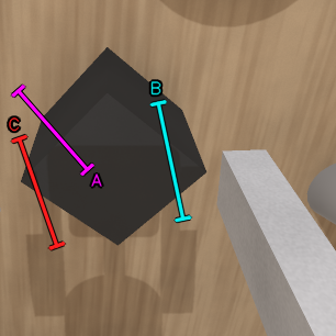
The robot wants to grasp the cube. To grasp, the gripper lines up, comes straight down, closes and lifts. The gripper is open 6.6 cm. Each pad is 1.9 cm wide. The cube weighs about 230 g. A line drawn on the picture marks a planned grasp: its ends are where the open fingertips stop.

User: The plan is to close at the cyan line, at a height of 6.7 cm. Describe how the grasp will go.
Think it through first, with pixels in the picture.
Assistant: Open fingertips: (158, 103) and (183, 218)
Way in: clear.
Between the pads: nothing. They close 0.4 cm short of it.
Answer: The fingers miss it, and close on air.
